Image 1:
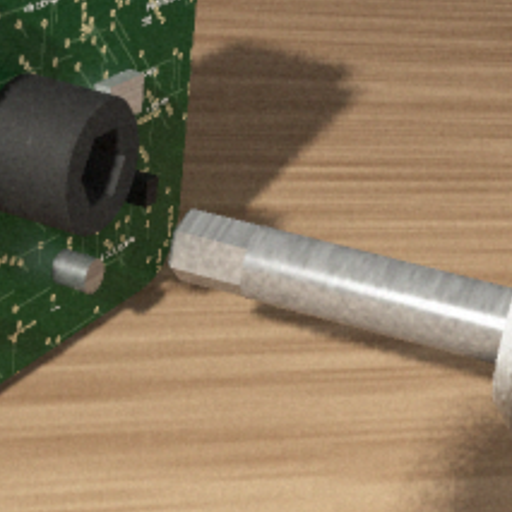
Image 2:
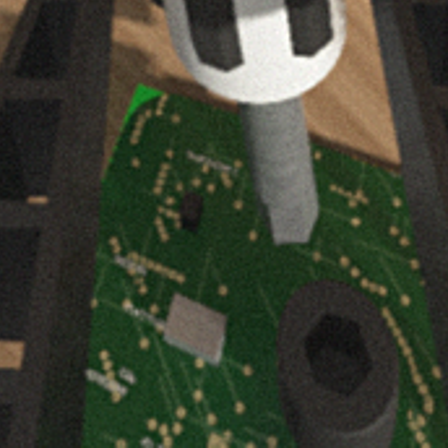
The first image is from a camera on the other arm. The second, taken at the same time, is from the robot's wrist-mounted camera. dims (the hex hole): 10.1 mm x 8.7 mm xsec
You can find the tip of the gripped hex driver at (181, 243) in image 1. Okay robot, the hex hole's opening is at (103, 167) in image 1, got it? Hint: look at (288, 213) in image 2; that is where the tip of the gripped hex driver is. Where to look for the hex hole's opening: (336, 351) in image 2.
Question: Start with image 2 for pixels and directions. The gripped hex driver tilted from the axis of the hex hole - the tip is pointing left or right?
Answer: Right
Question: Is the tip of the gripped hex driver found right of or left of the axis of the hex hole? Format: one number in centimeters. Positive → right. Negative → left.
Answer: -0.7
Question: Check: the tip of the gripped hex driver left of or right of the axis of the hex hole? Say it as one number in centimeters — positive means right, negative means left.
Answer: -0.7
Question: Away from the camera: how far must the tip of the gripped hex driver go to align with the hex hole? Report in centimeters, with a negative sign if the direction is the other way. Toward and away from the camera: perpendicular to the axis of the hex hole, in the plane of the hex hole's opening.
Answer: -1.3
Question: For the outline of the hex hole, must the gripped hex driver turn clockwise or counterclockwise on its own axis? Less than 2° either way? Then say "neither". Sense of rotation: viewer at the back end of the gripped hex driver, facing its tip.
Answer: Clockwise
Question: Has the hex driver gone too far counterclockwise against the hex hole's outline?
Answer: Yes
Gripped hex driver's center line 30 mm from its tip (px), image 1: (408, 301)
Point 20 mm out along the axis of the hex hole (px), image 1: (253, 210)
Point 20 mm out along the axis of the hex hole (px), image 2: (338, 277)
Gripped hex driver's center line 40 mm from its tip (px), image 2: (260, 40)
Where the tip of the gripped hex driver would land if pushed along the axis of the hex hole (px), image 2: (288, 236)
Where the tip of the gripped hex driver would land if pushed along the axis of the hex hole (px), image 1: (138, 230)
